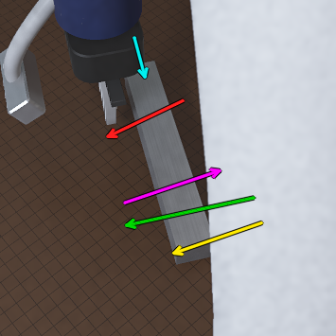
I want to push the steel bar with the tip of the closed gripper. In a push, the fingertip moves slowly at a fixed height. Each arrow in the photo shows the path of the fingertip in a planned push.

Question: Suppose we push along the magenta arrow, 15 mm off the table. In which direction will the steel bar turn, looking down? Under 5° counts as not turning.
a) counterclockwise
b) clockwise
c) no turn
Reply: a
